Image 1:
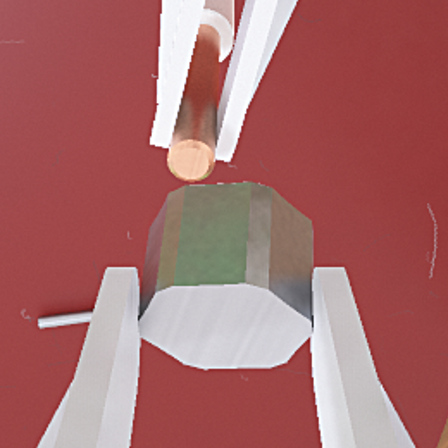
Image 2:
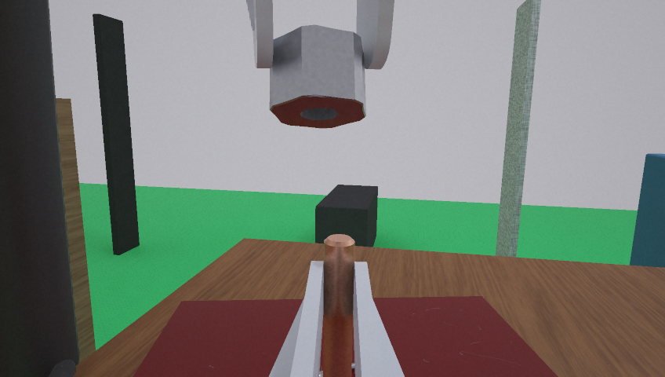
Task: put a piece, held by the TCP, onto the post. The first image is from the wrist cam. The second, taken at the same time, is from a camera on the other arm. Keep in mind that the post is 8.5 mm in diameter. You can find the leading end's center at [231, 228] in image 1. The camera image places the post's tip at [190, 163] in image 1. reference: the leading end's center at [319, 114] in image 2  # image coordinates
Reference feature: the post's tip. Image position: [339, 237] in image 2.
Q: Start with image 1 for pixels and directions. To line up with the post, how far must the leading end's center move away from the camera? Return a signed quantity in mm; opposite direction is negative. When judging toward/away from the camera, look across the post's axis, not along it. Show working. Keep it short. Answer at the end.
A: Image 1: leading end at [231, 228], post at [190, 163]
Image 2: leading end at [319, 114], post at [339, 237]
Let g be the gap along the axis, d the offset away from image 1's camera, and s the offset to the right in image 1
s ≈ 6.9 mm
In image 1 it looks 8.6 mm out along the axis: 0.49 g + 0.87 d - 0.04 s = 8.6
In image 2 it looks 28.6 mm out along the axis: 0.94 g + 0.33 d - 0.06 s = 28.6
Solving: g = 34.0 mm, d = -9.0 mm
So: 9.0

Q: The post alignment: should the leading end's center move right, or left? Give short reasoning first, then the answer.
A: Leading end at [231, 228], post at [190, 163]
Gap along the axis ≈ 33.8 mm
Pushed straight on, it lands at [232, 122]
Its miss has a component of 39.3 px right
Scale that way ≈ 5.69 px/mm
Offset = 39.3 / 5.69 = 6.9 mm
So: Left

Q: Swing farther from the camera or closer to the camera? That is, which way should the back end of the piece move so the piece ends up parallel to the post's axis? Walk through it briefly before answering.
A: If it were straight, the piece would be seen about 33° from end-on
It's seen about 55° from end-on
Its back end leans 55 - 33 = 22° farther from the camera, so its leading end points closer to the camera
So: Closer

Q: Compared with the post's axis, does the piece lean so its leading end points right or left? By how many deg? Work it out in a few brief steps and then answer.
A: Leading end at [231, 228]
10 mm back along its center line: [226, 290]
If it were straight, that would be at [230, 270]
The difference has a component of 2.4 px left
At about 7.55 px/mm, that's 2.4 / 7.55 = 0.3 mm
Its back end leans asin(0.3 / 10) = 2° that way, so its leading end points right
So: Right, 2°
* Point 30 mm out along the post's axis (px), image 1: [181, 261]
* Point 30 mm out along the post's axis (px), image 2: [341, 127]
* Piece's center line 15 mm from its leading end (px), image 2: [318, 54]
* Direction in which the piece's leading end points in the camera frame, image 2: [0.02, 0.99, -0.16]
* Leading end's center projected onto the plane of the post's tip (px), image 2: [318, 250]

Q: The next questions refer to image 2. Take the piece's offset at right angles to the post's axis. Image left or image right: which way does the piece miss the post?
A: Image left

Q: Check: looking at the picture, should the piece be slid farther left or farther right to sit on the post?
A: Farther right
